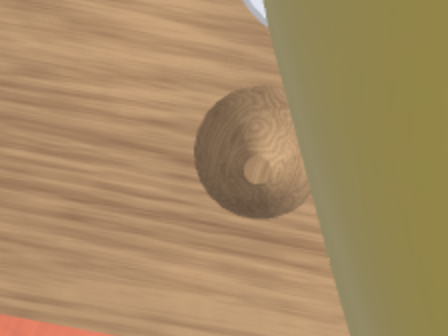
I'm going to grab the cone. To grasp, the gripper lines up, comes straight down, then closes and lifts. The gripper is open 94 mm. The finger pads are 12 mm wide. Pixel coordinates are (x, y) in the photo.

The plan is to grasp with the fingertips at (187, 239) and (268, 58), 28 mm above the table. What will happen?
It slips out as the fingers close.
